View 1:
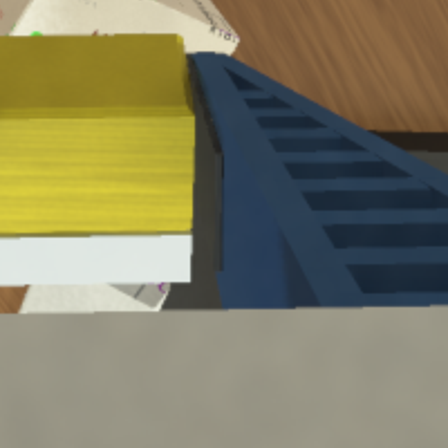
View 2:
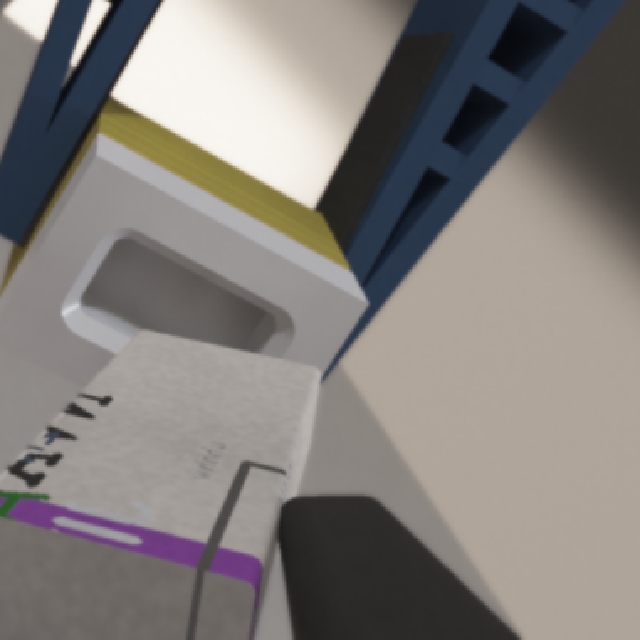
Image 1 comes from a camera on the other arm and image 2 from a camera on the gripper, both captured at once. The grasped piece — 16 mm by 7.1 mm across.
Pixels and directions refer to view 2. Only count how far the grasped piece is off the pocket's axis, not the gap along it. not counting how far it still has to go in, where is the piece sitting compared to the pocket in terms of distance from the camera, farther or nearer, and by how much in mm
farther, 4 mm
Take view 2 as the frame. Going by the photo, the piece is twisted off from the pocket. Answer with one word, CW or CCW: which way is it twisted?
CCW
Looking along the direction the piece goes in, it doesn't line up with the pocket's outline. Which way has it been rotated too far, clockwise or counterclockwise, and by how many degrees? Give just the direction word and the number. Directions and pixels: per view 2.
counterclockwise 23
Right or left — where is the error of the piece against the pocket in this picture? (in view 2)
Right
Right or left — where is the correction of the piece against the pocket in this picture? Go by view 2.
Left
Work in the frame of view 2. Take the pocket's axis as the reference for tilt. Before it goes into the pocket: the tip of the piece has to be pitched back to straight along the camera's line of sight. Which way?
Toward the lens
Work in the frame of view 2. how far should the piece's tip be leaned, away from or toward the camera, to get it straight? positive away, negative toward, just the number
-13°
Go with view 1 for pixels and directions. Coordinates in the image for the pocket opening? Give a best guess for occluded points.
(71, 237)
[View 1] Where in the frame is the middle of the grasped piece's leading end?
(108, 267)
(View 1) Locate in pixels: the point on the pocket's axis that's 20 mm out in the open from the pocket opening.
(73, 362)
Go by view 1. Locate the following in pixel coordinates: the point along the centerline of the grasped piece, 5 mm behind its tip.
(95, 297)
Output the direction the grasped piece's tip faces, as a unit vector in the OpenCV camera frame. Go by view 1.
[0.33, -0.84, -0.43]
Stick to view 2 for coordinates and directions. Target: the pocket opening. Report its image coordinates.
(179, 321)
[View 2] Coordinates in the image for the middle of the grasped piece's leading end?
(222, 388)
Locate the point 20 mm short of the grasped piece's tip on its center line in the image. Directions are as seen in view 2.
(162, 492)
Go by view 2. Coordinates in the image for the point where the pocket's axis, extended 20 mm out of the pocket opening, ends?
(194, 453)
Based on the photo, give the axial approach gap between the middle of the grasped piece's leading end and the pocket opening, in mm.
6 mm
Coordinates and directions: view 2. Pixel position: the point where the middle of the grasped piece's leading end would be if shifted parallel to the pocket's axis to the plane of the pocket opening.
(216, 355)
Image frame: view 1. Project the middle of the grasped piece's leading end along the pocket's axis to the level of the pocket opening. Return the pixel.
(108, 230)
